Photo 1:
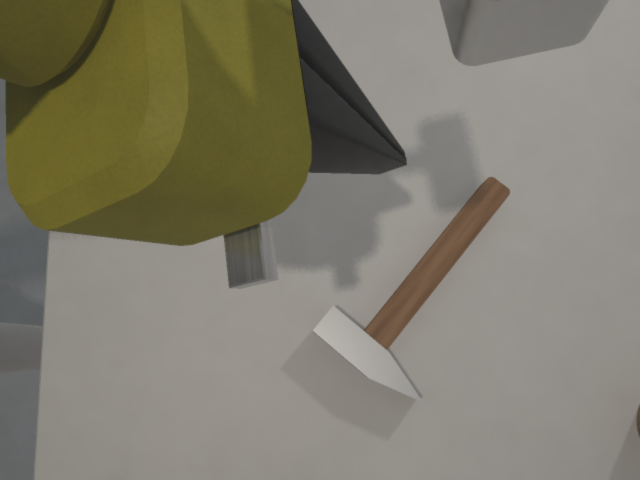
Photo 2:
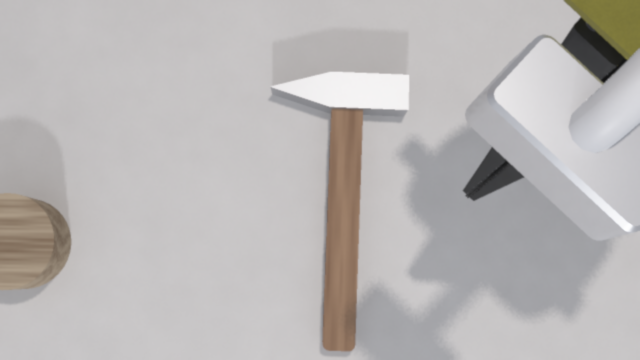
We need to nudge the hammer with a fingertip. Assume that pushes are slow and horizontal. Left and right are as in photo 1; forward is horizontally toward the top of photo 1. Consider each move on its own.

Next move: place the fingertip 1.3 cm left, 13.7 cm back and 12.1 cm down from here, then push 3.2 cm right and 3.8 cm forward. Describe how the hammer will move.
It slides, and turns counterclockwise by about 25° (seen from above).

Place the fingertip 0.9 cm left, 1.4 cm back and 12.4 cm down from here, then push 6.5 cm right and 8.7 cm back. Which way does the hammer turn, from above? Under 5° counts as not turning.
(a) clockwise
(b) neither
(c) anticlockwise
a

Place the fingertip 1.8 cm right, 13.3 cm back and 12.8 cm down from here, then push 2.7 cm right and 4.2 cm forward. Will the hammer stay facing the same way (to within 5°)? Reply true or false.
false

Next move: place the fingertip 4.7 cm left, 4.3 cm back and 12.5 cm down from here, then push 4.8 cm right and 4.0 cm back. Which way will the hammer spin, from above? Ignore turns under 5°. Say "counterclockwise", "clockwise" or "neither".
neither

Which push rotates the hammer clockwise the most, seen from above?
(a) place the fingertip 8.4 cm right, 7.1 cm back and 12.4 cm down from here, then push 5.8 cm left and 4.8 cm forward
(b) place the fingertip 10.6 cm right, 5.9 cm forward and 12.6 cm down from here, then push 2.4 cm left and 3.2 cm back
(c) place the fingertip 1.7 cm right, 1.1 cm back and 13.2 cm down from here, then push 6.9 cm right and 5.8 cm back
(c)

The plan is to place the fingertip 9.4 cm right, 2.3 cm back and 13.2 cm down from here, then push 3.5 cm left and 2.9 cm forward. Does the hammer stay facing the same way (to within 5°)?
No.

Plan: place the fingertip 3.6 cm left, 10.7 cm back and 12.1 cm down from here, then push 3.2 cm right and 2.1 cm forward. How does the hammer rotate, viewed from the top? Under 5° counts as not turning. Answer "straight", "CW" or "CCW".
straight

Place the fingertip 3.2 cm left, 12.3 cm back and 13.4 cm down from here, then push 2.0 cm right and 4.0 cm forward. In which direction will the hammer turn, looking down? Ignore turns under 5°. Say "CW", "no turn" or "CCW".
CW

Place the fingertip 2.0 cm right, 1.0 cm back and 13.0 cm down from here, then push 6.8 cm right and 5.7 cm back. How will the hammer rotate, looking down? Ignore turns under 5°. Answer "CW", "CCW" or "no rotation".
CW

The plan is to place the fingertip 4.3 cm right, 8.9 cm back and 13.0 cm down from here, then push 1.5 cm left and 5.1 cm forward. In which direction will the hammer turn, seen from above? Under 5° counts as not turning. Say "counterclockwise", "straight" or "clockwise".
counterclockwise
